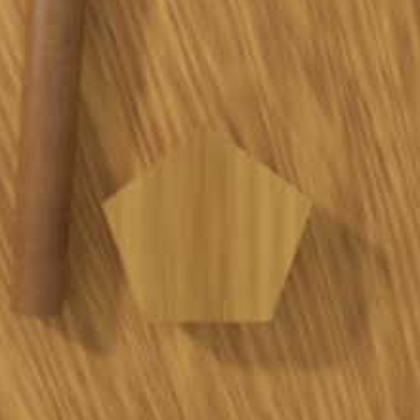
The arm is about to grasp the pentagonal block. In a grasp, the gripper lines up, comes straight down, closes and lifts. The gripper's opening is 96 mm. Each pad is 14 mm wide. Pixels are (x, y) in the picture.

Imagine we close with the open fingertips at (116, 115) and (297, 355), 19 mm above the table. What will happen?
It's held firmly, and lifts cleanly.
